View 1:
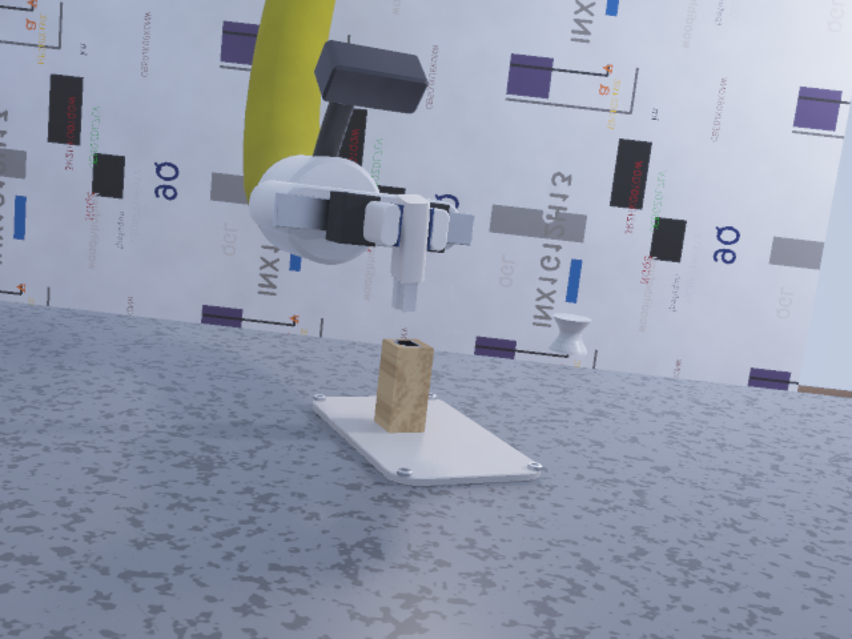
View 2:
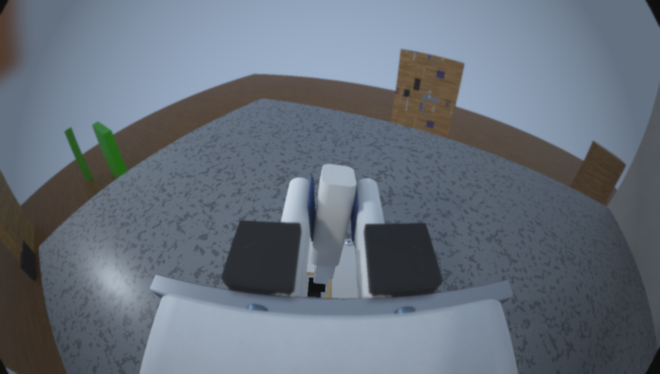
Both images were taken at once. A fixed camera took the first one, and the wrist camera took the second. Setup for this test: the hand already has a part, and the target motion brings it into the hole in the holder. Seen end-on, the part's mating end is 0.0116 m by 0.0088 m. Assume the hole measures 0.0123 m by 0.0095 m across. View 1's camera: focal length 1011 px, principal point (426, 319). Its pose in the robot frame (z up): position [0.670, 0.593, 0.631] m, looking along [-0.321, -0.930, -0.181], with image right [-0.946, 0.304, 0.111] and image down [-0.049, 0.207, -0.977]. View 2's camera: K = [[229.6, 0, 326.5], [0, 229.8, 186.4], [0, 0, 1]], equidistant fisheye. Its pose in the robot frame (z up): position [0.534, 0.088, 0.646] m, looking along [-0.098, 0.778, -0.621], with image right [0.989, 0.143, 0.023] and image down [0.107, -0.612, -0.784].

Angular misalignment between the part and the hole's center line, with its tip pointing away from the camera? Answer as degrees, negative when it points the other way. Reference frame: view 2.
-9

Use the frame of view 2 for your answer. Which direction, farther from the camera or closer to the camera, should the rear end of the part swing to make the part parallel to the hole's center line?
closer

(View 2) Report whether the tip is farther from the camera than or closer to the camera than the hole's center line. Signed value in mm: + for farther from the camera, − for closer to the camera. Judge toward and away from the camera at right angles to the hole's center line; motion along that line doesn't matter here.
-2

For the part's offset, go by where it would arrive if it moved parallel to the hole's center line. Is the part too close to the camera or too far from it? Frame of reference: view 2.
Too close

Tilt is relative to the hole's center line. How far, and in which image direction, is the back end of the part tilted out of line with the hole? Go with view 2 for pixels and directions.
6° to the right

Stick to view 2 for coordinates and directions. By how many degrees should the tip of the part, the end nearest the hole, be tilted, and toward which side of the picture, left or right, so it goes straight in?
6° to the right

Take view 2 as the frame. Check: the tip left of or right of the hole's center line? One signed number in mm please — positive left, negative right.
-3
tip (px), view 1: (404, 307)
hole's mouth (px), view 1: (408, 343)
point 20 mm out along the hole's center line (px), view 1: (412, 302)
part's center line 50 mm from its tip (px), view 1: (412, 205)
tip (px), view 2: (321, 274)
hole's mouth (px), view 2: (314, 287)
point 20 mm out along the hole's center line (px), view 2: (313, 268)
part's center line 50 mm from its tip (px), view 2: (337, 182)
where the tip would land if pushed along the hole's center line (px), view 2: (321, 289)
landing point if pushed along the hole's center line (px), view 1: (400, 342)
